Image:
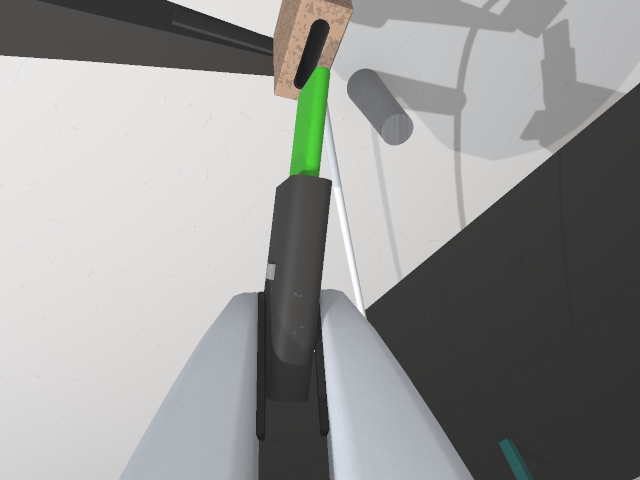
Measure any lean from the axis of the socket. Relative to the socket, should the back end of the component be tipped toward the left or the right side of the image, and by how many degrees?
Toward the right side, 12 degrees

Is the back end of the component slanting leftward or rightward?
It slants leftward.

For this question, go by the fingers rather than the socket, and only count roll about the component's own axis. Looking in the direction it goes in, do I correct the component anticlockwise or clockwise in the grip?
anticlockwise

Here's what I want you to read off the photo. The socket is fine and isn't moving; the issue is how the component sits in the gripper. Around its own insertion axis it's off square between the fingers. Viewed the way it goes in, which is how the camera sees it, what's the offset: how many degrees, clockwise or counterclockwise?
13 degrees clockwise

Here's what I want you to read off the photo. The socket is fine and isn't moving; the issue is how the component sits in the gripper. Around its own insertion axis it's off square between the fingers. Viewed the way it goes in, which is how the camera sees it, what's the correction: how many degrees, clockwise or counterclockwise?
13 degrees counterclockwise

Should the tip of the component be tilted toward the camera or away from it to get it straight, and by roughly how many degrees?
Away from the camera, 30°

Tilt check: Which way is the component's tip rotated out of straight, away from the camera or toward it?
The tip is rotated 30° toward the camera.
